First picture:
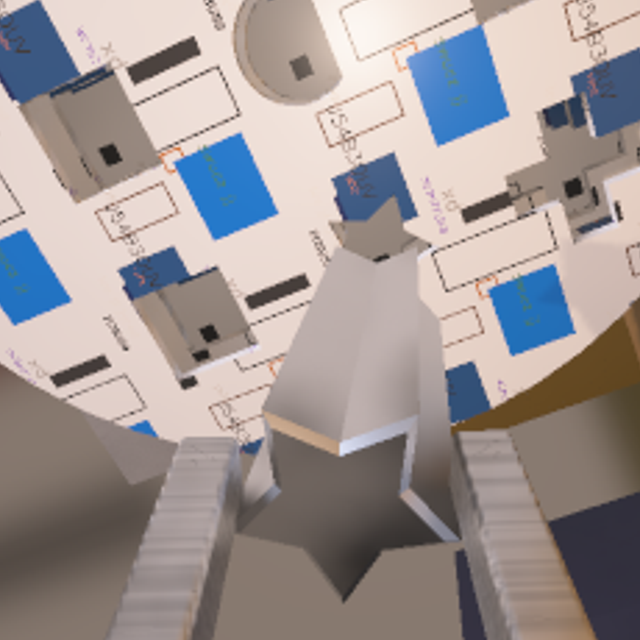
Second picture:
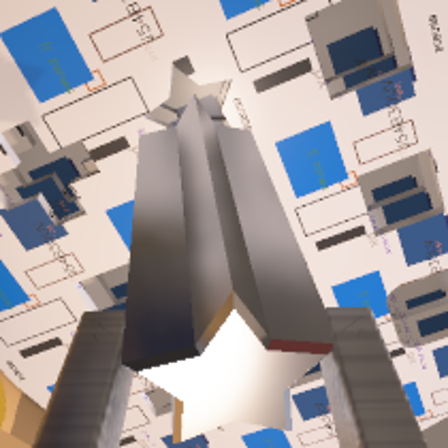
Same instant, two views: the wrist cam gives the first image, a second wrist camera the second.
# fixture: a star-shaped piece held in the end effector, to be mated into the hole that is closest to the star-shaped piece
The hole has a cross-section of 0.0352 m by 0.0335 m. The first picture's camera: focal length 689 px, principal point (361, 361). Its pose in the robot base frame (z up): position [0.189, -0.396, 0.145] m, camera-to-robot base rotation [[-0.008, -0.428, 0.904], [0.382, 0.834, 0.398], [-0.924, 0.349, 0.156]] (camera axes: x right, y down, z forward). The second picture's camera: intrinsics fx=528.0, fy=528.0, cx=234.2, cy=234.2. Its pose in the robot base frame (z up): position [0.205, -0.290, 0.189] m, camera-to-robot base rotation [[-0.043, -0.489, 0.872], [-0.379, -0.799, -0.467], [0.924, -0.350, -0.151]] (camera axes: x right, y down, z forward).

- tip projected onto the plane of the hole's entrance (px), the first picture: (373, 254)
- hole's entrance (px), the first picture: (379, 251)
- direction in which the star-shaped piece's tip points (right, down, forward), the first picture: [0.07, -0.39, 0.92]
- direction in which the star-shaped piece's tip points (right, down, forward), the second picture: [-0.12, -0.52, 0.84]

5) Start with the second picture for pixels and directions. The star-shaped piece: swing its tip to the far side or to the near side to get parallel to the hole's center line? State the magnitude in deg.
far side, 2°

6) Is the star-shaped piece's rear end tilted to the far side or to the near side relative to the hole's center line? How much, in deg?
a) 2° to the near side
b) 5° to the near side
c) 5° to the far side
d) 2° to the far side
d
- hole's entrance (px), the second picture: (193, 112)
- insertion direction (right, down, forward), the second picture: [-0.04, -0.49, 0.87]

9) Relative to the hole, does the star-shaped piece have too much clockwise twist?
Yes.

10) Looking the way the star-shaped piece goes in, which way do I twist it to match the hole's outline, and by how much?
Counterclockwise, 22°

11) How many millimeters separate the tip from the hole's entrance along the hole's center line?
Can't tell exactly from this far: about 33 to 53 mm. A closer look would settle it.
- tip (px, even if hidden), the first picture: (377, 298)
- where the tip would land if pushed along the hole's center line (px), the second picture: (198, 110)
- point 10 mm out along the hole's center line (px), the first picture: (380, 261)
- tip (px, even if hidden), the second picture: (196, 148)
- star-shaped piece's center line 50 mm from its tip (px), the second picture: (210, 236)

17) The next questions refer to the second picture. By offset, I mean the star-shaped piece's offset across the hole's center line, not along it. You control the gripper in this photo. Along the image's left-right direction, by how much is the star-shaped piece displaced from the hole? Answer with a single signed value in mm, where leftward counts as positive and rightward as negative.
-1.7 mm
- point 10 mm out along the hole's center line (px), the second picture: (192, 120)

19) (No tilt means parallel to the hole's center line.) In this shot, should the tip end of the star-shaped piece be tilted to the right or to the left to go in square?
It should be tilted to the right.

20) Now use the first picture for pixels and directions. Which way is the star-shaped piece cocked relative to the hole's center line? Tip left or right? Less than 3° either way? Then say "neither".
right
